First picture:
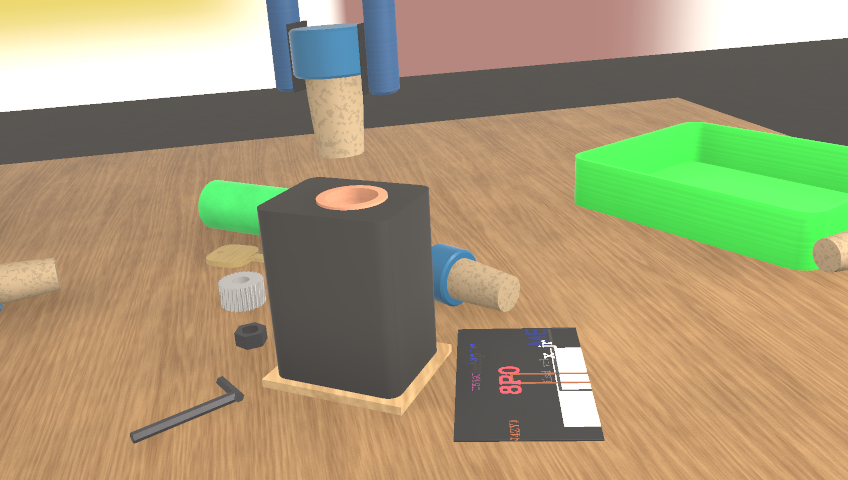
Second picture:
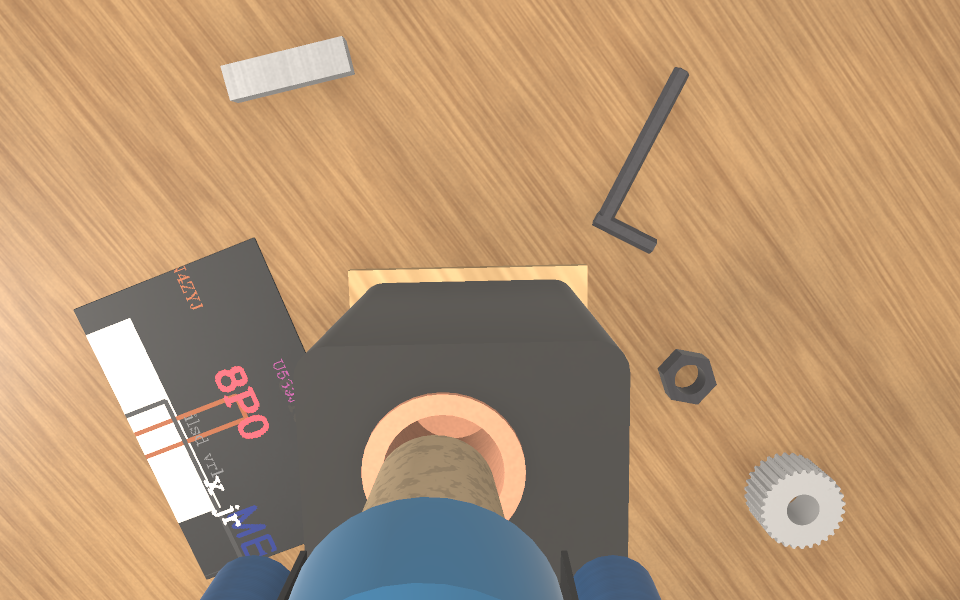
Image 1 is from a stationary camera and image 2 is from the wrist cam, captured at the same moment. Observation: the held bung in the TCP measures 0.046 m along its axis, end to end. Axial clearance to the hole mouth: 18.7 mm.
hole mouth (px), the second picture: (443, 473)
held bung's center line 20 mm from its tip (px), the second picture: (430, 569)
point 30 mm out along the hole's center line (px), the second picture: (432, 566)
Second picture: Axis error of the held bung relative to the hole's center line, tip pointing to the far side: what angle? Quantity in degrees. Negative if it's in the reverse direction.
-1
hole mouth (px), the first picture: (351, 195)
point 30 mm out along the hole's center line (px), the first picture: (345, 120)
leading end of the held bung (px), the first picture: (341, 152)
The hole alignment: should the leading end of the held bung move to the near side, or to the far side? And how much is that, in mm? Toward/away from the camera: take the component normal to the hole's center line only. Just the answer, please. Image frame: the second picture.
far side, 5 mm
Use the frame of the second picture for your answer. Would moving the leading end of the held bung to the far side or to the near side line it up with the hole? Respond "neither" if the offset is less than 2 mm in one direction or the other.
far side
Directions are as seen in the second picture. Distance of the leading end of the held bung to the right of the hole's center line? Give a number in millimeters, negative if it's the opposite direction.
-1
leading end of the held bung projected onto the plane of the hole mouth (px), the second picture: (442, 444)
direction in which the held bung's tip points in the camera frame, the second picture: [-0.03, -0.20, 0.98]
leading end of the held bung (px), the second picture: (435, 491)
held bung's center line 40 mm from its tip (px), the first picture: (330, 44)
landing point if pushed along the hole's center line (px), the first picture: (345, 200)
